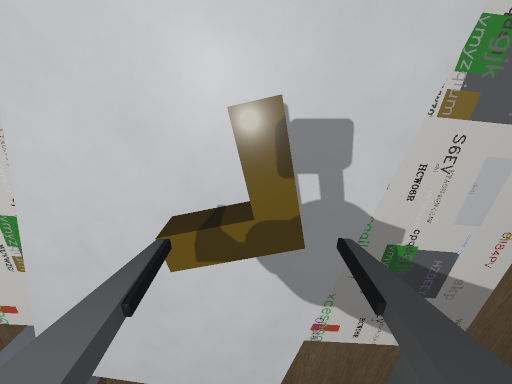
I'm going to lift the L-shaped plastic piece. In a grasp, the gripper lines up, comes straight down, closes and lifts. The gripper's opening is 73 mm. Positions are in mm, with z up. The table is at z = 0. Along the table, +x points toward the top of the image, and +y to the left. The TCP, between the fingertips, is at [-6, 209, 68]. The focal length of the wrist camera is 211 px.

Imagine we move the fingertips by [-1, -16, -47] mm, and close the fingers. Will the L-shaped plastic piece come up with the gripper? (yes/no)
yes

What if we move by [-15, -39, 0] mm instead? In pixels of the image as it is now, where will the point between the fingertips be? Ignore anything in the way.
[336, 269]

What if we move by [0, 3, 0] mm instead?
[248, 242]
